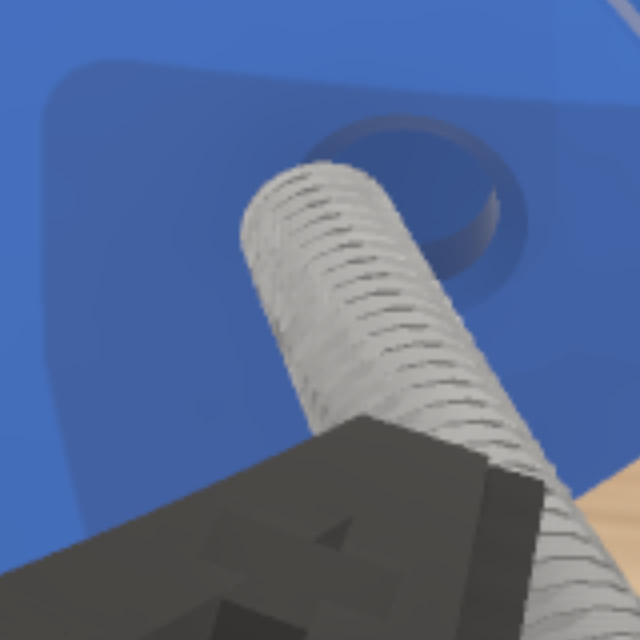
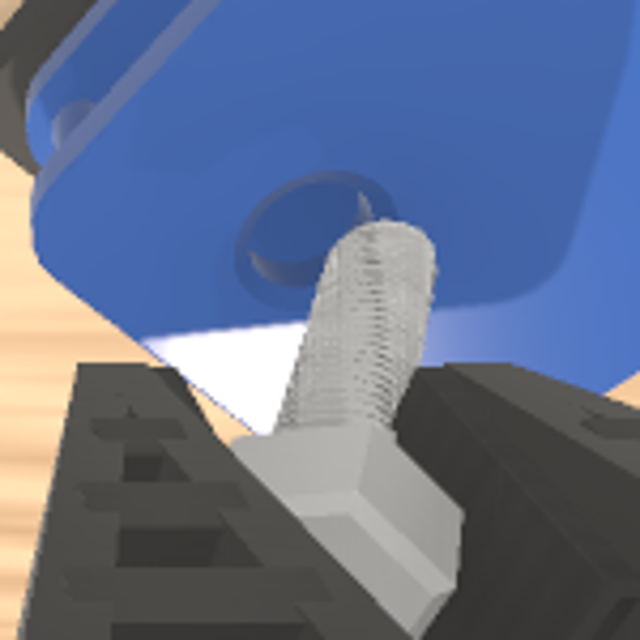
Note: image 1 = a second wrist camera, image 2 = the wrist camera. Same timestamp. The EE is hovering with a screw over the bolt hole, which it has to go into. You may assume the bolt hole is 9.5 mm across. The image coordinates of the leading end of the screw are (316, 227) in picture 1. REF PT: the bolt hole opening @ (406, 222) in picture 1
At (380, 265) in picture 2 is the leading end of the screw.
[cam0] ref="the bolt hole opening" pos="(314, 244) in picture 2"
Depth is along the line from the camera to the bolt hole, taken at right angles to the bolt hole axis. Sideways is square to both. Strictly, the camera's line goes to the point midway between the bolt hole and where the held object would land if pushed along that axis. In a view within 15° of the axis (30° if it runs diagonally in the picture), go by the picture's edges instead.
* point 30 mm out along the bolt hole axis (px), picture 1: (395, 625)
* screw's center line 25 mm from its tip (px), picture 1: (496, 580)
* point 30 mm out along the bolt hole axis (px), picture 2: (414, 450)
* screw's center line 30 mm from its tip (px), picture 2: (332, 462)
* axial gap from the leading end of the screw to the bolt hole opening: 3 mm
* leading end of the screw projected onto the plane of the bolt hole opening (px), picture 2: (370, 248)
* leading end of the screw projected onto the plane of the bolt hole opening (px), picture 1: (321, 198)

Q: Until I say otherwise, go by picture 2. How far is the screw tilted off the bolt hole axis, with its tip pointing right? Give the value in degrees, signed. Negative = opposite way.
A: 15

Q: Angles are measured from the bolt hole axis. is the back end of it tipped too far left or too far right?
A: left

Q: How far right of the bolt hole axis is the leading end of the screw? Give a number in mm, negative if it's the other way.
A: 3

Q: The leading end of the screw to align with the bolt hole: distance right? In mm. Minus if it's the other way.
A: -3

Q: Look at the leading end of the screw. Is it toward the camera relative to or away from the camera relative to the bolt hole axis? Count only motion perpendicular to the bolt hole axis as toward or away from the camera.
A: away

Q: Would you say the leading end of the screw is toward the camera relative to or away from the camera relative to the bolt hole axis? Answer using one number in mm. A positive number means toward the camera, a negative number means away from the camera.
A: -3
